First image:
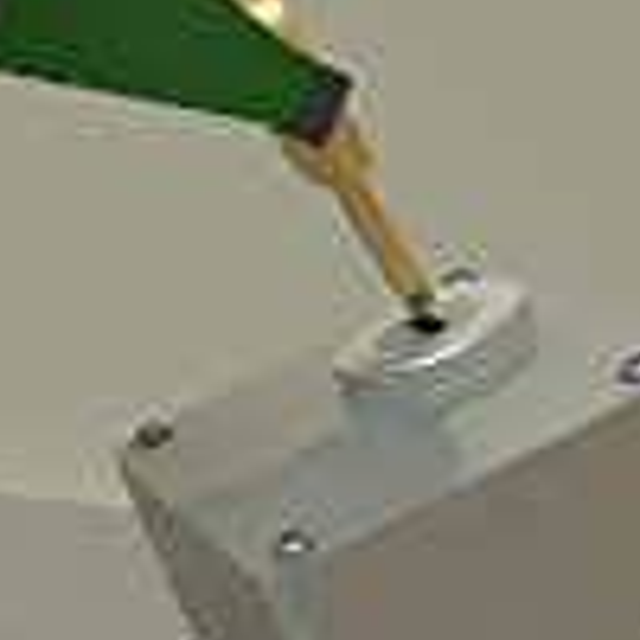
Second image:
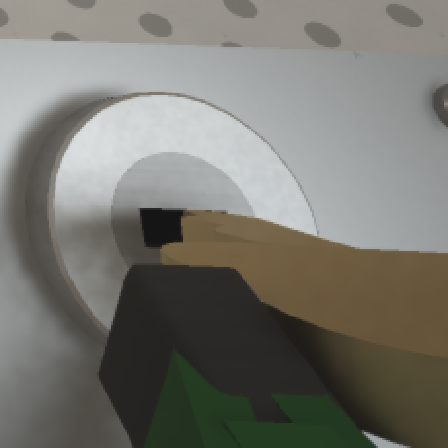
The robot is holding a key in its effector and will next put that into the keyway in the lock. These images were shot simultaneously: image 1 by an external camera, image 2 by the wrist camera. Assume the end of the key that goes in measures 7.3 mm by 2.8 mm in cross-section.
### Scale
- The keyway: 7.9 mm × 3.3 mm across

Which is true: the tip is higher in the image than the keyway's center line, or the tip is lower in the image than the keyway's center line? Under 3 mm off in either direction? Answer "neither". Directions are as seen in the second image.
neither
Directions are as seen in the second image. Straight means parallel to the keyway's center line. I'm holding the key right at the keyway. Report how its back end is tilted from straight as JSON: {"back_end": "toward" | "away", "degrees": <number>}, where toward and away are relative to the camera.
{"back_end": "toward", "degrees": 6}
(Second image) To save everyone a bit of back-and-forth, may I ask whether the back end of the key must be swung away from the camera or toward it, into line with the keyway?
Away
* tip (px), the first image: [422, 309]
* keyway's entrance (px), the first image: [427, 325]
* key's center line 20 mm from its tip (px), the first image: [334, 166]
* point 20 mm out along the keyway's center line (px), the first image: [364, 172]
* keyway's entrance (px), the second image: [185, 229]
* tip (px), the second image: [197, 227]
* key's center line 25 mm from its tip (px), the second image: [403, 304]
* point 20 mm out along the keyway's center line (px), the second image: [351, 241]
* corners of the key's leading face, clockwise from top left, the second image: [182, 209], [208, 211], [212, 244], [186, 243]
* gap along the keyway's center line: 2 mm
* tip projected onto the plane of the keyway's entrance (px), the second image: [184, 226]
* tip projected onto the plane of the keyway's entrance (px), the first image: [428, 324]
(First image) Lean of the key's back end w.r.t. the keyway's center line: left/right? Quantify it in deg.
left, 9°
